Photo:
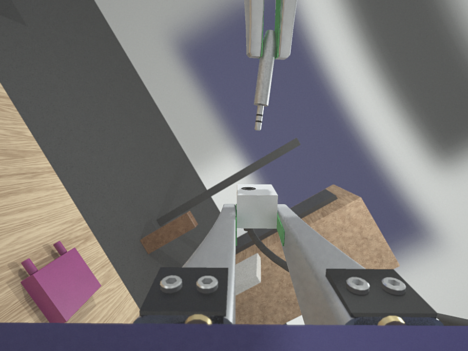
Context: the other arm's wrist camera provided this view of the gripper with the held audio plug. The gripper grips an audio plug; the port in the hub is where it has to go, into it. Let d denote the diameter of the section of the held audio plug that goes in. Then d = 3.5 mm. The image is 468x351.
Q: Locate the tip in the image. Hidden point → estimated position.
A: (257, 130)

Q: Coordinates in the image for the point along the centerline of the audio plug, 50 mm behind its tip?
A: (269, 38)

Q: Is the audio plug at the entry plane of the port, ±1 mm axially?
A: no

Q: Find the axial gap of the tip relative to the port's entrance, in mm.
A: 30.1 mm

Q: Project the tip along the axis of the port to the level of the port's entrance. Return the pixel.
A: (256, 183)

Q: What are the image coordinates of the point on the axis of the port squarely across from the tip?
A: (249, 130)

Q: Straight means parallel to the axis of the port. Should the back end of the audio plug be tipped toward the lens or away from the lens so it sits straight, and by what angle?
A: Toward the lens, 8°

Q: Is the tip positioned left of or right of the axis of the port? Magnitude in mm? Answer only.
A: right, 4.1 mm

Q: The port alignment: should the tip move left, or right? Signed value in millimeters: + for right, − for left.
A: -4.1

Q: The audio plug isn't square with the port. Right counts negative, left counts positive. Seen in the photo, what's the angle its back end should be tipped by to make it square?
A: 6°

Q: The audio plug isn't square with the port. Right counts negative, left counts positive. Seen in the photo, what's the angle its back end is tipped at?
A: -6°

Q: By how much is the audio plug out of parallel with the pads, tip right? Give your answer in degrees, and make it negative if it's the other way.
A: -8

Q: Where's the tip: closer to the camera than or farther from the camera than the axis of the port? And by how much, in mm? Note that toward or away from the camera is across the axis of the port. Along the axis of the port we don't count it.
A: Can't tell exactly from this view: somewhere between 7.0 mm farther and 17.0 mm farther. I'd look again from closer, or from another side.
